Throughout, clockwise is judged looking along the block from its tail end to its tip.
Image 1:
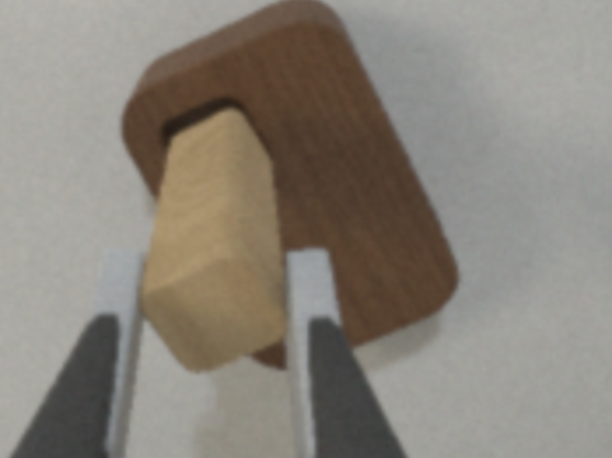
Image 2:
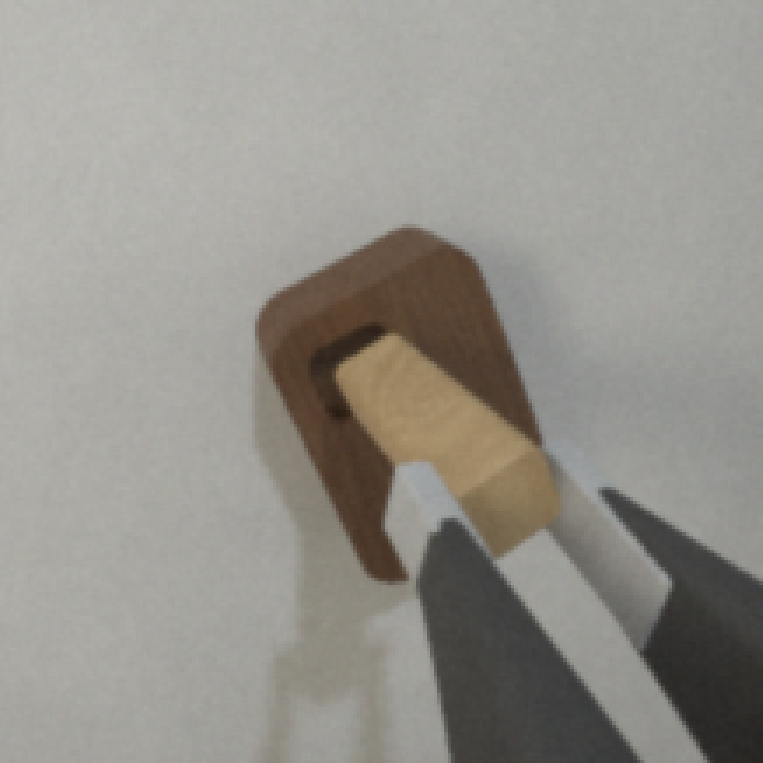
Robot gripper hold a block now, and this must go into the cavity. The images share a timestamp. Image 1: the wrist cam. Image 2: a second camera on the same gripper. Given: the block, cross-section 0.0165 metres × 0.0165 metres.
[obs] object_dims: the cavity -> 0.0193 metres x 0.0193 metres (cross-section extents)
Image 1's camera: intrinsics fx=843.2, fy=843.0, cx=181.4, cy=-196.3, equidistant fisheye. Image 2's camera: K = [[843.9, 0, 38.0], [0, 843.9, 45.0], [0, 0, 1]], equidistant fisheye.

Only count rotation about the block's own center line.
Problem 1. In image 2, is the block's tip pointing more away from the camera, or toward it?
Away

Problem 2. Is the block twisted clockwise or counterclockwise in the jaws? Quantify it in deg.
31° counterclockwise
